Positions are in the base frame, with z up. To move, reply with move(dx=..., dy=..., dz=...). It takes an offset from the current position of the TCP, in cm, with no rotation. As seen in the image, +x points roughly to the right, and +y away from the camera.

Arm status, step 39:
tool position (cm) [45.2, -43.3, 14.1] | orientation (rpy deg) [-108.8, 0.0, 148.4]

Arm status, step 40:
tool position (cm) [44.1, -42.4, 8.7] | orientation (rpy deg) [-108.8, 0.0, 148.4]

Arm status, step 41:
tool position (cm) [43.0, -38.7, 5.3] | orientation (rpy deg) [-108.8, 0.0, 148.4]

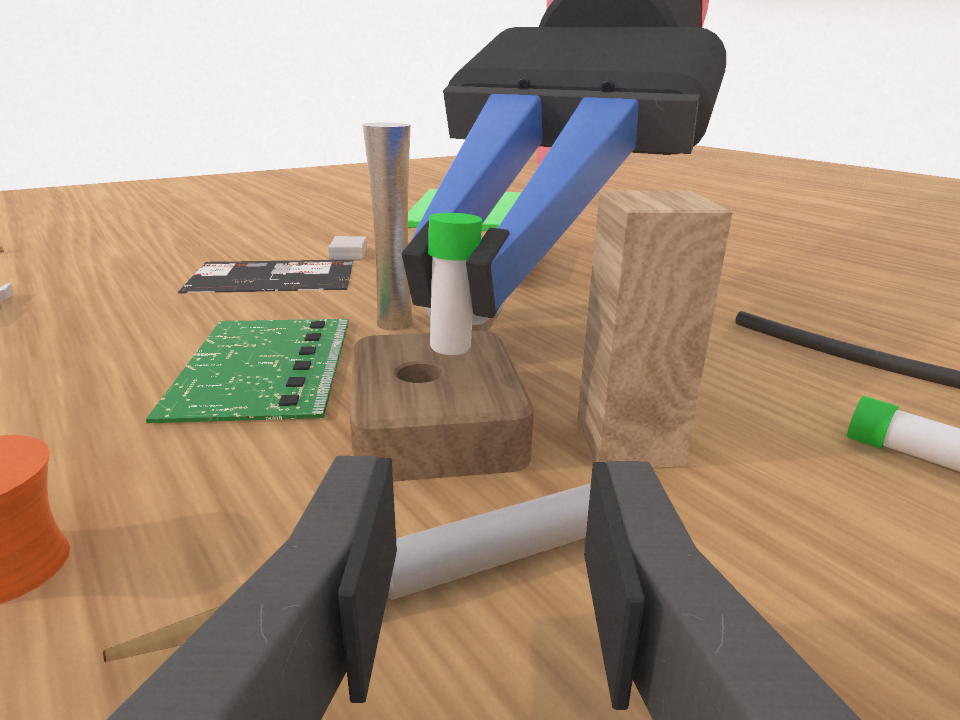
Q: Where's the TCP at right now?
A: [43.0, -38.7, 5.3]
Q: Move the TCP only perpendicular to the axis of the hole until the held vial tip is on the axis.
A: move(dx=-0.9, dy=1.1, dz=0.0)
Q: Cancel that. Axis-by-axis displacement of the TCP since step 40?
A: [-1.1, 3.7, -3.4]
